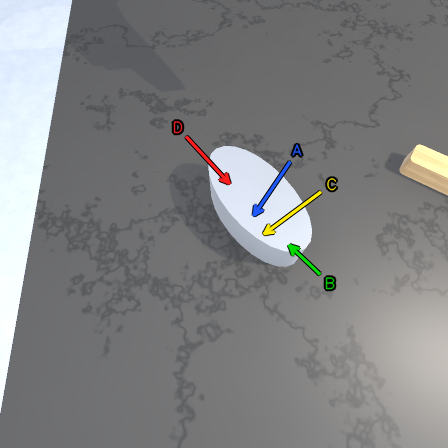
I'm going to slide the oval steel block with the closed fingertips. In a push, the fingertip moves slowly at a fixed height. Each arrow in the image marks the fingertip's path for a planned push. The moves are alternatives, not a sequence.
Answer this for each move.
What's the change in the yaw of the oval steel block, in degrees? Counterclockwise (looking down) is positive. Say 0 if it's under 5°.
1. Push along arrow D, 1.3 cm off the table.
0
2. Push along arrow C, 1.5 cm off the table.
-35
